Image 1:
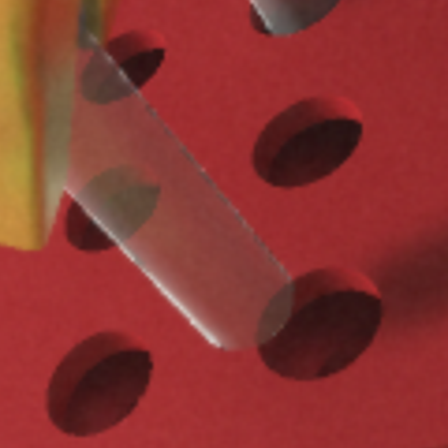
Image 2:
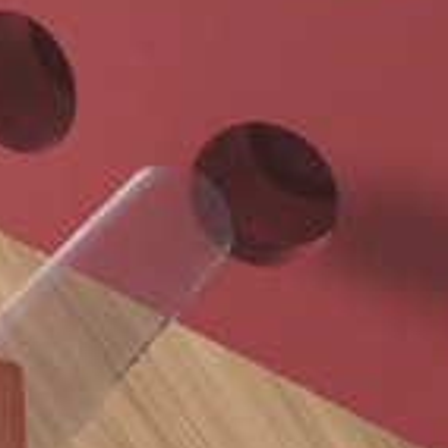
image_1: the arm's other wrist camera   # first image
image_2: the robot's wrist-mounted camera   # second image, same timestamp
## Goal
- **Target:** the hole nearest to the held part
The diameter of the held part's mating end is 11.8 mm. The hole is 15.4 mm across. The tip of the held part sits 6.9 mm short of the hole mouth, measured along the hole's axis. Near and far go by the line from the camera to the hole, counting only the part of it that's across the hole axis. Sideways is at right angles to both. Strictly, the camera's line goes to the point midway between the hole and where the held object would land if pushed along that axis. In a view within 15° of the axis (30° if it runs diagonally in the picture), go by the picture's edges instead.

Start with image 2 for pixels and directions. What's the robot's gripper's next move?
Tilt the held part's back end 3° toward the viewer, pivoting on its tip. Move the held part 0.46 cm to the right and 0.27 cm toward the viewer. Then guide it straight in.
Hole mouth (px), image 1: (317, 322)
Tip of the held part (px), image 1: (249, 308)
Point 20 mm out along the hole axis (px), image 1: (240, 220)
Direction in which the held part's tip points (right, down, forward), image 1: [0.56, 0.57, 0.60]
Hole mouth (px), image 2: (260, 198)
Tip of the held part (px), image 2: (180, 216)
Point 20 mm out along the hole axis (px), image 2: (168, 303)
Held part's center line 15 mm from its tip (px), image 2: (101, 302)
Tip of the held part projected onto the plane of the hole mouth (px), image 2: (210, 185)
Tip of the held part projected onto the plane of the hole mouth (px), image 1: (275, 340)
